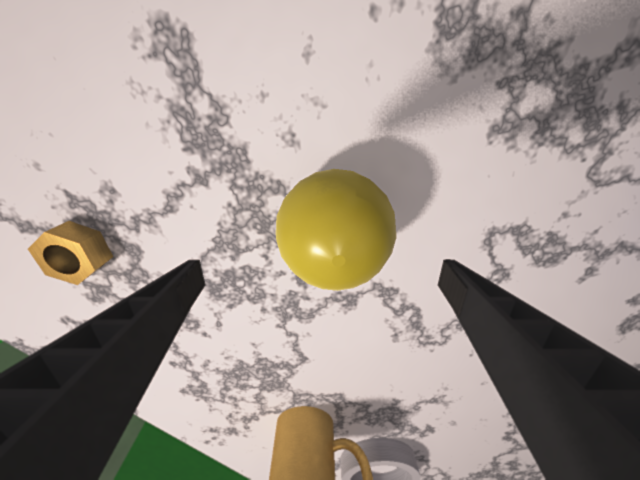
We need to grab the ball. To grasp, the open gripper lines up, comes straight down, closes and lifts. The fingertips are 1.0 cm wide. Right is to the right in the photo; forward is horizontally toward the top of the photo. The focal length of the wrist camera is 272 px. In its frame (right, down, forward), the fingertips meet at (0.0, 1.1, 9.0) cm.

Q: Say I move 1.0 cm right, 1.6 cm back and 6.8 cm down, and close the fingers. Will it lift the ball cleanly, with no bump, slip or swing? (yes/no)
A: yes
